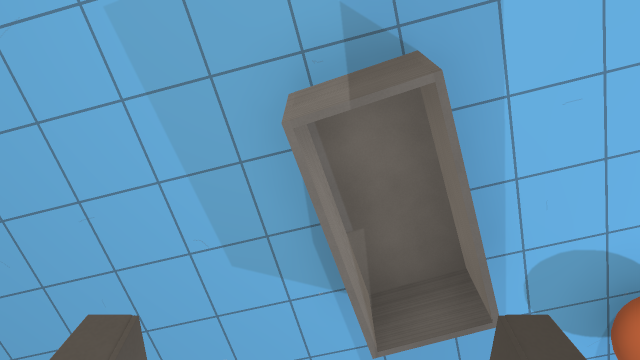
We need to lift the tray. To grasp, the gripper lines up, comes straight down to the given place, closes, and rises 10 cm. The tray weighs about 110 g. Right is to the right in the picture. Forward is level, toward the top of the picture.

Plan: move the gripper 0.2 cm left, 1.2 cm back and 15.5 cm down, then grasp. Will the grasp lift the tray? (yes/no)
yes

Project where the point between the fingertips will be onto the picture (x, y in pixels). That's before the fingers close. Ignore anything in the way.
[314, 150]

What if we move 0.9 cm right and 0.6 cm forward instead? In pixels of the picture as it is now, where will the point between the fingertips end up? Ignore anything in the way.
[361, 325]

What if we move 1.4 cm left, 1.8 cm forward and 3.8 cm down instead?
[268, 195]

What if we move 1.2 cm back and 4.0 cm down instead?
[318, 279]
